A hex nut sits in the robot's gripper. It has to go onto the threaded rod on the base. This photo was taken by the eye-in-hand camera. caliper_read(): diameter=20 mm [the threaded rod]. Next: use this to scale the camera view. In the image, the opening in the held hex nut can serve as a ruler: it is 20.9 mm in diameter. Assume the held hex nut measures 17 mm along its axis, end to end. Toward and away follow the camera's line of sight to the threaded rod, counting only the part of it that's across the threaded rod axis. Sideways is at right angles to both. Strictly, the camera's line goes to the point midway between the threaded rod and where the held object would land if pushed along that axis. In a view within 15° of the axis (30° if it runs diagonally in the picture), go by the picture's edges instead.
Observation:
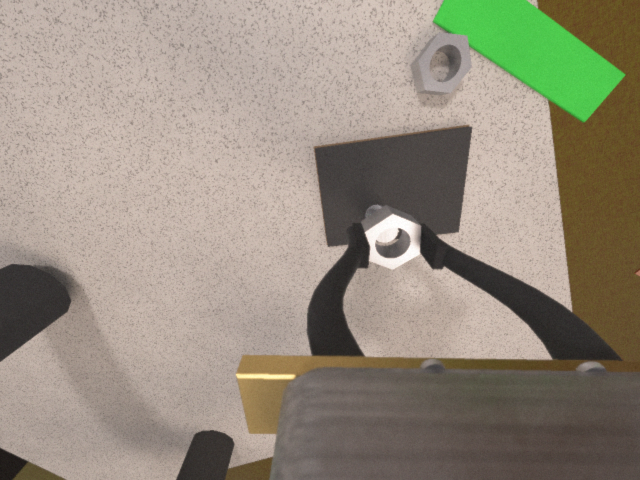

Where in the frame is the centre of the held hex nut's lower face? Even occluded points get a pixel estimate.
(386, 231)
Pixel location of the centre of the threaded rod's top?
(385, 231)
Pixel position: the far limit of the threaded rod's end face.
(390, 240)
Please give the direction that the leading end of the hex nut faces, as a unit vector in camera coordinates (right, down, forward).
[0.01, -0.44, 0.90]
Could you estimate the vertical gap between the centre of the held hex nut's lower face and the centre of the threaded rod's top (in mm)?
22.3
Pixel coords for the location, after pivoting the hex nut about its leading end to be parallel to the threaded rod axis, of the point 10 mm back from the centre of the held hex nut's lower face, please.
(389, 238)
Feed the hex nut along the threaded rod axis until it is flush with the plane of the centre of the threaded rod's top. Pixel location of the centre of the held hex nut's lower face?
(379, 219)
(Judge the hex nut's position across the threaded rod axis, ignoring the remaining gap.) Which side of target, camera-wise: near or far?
Near.
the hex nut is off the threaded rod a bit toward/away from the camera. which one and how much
toward, 11.7 mm
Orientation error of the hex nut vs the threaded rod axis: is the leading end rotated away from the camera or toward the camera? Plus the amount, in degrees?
0 degrees
